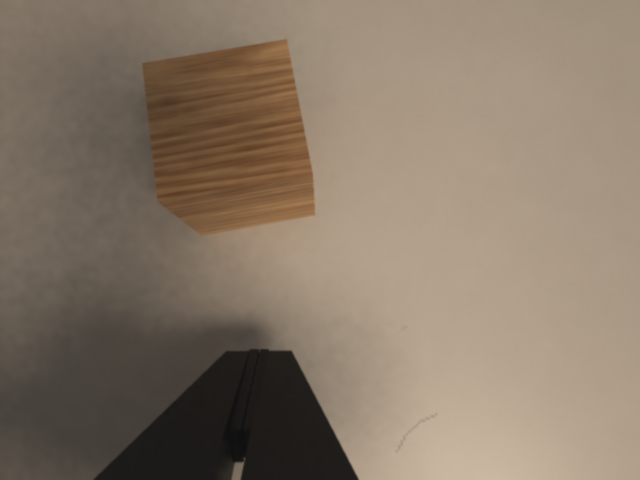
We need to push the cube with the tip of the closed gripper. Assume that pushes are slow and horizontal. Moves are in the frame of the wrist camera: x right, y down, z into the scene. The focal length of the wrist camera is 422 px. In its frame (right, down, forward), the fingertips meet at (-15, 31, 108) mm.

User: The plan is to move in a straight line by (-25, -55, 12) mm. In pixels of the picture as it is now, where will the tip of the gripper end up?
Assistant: (177, 155)

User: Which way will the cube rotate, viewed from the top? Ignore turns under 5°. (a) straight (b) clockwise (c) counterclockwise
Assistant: b
